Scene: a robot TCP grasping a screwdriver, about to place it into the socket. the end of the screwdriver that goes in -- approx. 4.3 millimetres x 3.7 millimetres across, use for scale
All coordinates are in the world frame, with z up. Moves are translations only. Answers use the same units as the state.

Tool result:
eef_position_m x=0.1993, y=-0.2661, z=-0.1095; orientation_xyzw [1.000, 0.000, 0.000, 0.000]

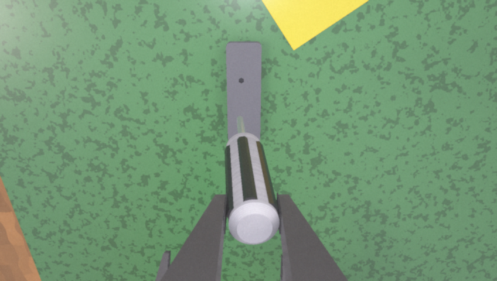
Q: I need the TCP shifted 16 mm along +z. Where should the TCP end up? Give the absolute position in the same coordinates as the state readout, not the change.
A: x=0.1993, y=-0.2661, z=-0.0935
